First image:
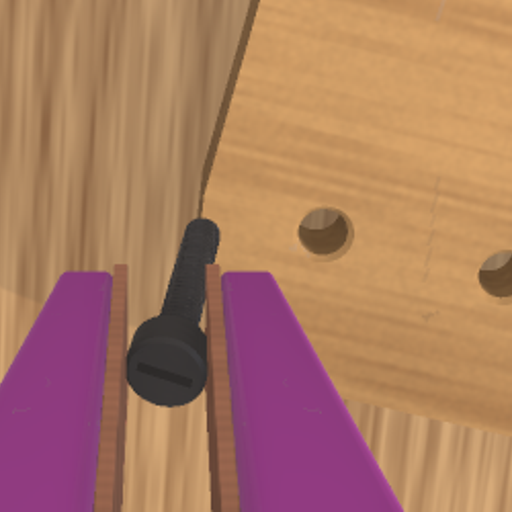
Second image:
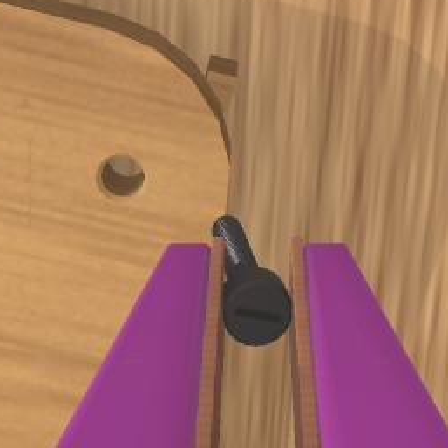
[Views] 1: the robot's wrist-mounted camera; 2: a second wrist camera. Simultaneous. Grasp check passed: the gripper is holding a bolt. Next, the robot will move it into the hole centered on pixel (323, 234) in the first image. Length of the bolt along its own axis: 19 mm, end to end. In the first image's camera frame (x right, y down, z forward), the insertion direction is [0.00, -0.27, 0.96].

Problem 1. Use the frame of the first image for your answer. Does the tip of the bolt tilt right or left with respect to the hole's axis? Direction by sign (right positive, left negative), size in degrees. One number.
10

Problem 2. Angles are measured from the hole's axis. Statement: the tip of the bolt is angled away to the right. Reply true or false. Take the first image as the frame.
true

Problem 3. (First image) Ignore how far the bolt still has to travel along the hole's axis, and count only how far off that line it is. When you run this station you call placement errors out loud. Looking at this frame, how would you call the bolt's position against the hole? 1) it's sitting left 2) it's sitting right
1

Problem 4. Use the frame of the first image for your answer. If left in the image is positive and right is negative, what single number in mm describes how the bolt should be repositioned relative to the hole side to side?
-9.9 mm

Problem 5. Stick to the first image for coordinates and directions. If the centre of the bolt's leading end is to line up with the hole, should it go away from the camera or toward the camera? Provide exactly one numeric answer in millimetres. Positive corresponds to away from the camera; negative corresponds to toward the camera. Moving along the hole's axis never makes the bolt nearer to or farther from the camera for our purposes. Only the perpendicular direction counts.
4.6

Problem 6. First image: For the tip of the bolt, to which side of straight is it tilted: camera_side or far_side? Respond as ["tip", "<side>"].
["tip", "camera_side"]
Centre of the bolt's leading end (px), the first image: [202, 232]
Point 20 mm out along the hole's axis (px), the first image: [355, 355]
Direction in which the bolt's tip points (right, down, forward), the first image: [0.16, -0.35, 0.92]
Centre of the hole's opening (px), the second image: [122, 178]
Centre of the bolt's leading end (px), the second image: [226, 229]
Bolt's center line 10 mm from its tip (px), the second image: [241, 270]
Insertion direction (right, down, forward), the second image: [0.00, -0.27, 0.96]
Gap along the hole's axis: 5.6 mm
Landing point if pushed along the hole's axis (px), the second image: [227, 204]
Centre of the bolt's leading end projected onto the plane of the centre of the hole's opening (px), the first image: [201, 204]

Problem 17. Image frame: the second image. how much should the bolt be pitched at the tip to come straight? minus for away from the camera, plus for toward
+7°
